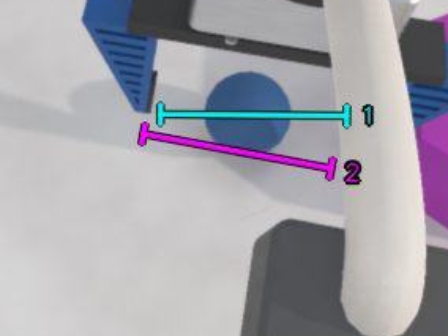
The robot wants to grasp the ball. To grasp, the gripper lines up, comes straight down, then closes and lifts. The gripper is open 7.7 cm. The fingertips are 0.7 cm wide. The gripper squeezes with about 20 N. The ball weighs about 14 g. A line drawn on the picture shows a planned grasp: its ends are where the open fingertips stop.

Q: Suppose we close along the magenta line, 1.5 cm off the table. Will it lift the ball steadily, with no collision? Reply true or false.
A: false
